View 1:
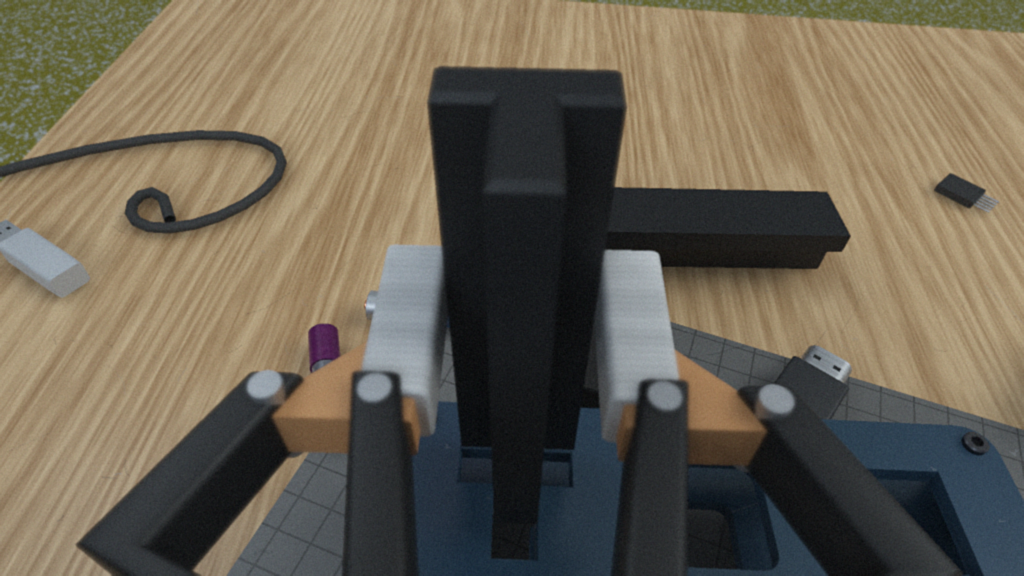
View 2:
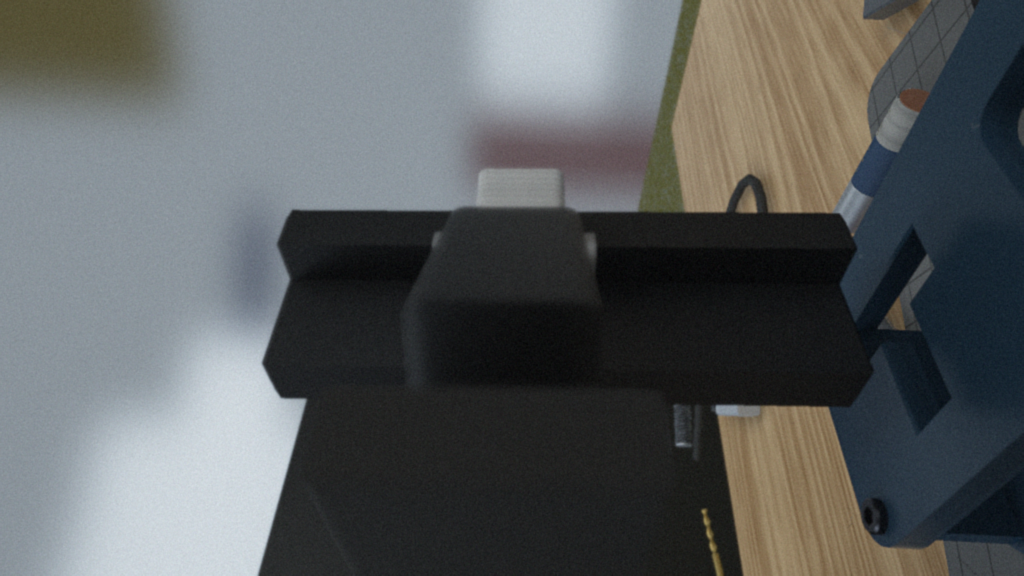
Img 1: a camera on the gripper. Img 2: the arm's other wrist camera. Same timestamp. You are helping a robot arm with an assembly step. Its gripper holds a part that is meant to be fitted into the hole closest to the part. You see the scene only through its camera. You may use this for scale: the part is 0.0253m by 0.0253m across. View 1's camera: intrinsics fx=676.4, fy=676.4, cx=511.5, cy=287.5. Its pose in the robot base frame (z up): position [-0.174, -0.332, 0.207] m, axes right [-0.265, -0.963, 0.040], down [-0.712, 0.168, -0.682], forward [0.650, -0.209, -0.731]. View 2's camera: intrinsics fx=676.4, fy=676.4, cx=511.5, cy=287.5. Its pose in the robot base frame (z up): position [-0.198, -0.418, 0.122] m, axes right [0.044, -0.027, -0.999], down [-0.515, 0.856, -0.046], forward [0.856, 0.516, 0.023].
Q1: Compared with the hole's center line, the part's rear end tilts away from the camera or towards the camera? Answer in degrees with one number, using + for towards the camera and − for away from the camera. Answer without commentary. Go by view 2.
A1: -1

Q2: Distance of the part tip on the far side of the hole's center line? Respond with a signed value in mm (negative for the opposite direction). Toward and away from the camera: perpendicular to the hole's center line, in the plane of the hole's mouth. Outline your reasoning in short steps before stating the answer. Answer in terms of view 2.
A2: View 2: tip at [842, 324], hole at [902, 343]
View 1: tip at [517, 469], hole at [514, 500]
Let g be the gap along the axis, d the offset away from view 2's camera, and s the offset downward in view 2
s ≈ -2.6 mm
In view 2 it looks 8.4 mm out along the axis: 0.88 g + 0.48 d + 0.01 s = 8.4
In view 1 it looks -0.2 mm across the axis (right is positive): -0.81 d - 0.59 s = -0.2
Solving: g = 8.4 mm, d = 2.1 mm
Answer: 2.1

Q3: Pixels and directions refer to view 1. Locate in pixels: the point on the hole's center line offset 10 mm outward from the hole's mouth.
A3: [516, 479]

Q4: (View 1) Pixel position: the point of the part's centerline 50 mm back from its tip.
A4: [520, 327]

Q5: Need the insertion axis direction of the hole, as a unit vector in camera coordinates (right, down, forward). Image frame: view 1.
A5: [-0.04, 0.68, 0.73]

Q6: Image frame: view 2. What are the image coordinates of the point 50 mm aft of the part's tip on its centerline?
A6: [531, 321]

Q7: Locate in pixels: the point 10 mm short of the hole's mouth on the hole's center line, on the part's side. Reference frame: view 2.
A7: [838, 340]

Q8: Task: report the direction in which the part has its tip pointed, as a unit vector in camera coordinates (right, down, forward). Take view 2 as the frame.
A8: [1.00, 0.01, -0.03]

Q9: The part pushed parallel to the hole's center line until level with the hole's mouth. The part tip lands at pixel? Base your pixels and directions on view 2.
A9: [895, 327]

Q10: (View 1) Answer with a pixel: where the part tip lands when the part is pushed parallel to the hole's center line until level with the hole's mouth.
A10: [515, 487]

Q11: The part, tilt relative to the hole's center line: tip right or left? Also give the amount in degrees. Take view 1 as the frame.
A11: right, 2 degrees

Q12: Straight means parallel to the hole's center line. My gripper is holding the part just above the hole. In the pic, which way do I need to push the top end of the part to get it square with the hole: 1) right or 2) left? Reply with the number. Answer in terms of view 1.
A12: 1
